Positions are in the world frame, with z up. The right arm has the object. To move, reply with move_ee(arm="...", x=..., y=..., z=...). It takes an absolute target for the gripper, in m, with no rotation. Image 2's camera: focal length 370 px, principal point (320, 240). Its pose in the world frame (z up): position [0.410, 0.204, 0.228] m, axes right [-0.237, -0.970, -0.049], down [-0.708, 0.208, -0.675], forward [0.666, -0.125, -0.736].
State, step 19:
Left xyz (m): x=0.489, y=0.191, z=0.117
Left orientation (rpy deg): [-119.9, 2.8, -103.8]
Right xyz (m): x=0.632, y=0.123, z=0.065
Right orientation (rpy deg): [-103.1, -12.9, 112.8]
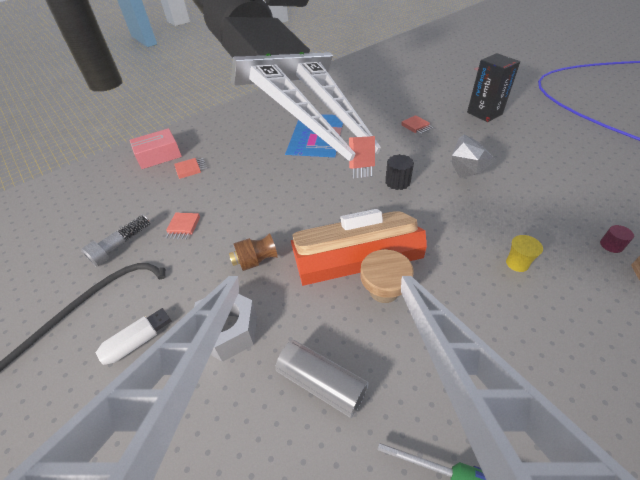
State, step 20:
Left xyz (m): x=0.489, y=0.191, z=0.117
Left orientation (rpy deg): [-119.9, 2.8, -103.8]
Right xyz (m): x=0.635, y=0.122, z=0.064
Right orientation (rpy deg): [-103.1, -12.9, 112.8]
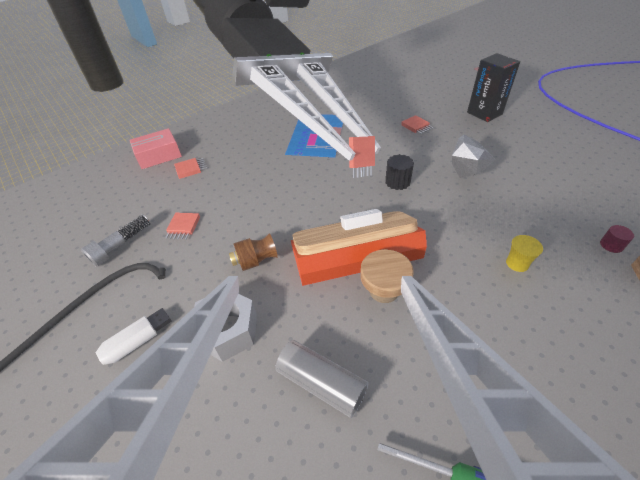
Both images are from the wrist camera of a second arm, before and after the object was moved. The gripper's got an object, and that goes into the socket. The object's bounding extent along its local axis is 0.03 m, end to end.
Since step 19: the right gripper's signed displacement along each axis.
x=0.003, y=-0.001, z=-0.001
